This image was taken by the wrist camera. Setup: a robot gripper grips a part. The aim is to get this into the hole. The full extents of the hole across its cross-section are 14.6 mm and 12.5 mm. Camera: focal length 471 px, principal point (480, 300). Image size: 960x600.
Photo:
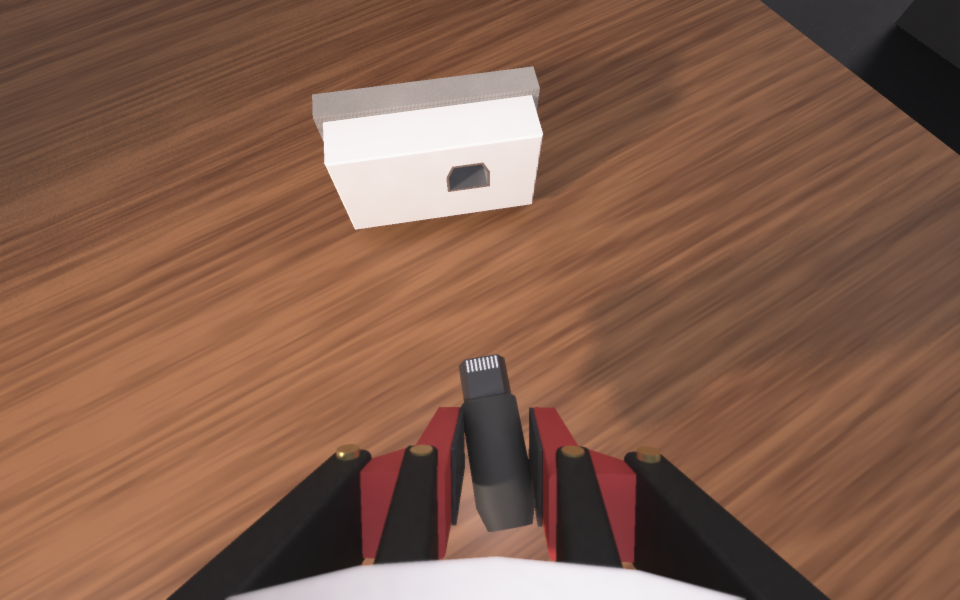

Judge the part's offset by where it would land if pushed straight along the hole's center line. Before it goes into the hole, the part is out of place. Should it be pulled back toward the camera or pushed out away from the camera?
Pushed out
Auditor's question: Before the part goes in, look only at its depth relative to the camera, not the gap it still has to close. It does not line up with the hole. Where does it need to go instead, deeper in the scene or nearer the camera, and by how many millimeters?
Deeper in the scene, 7.4 mm
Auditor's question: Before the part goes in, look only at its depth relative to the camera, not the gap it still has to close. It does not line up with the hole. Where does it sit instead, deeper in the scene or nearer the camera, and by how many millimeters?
Nearer the camera, 7.4 mm
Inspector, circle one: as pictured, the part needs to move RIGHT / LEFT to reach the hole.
Right
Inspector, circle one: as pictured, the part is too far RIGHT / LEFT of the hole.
Left
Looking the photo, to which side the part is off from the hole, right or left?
Left
